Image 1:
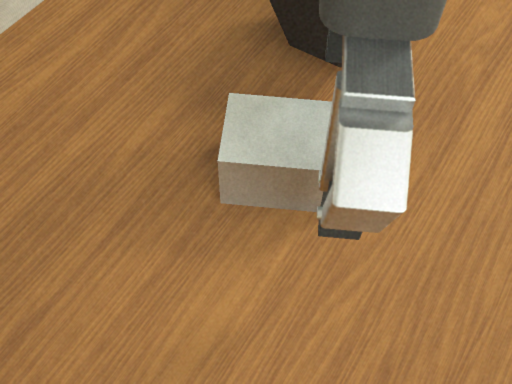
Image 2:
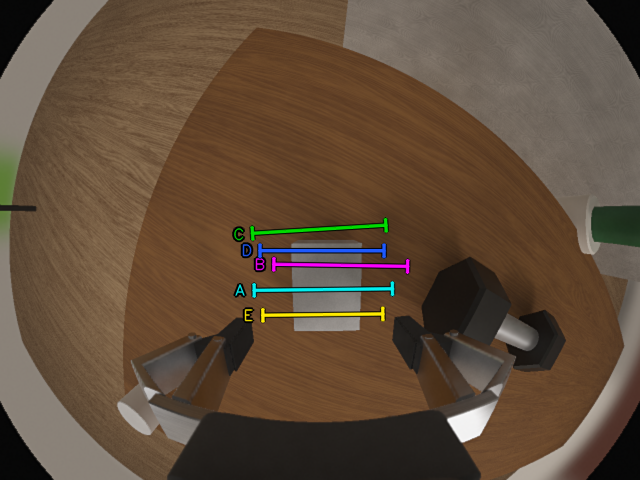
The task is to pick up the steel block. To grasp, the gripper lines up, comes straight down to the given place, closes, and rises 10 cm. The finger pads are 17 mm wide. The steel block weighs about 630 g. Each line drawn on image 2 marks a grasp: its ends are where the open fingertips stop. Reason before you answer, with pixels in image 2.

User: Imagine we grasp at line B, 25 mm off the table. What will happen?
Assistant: Open fingertips: [273, 264] and [407, 266]
Way in: clear.
The fingers overlap it by 10 mm from their tips.
Width at the pads: 42 mm
Once gripped, the pads press on it about 5° from head-on.
Weight: about 630 g
Center of mass: [326, 282], 13 mm horizontally from the middle of where it's gripped
The pads can hold that.
Answer: It's held firmly, and lifts cleanly.
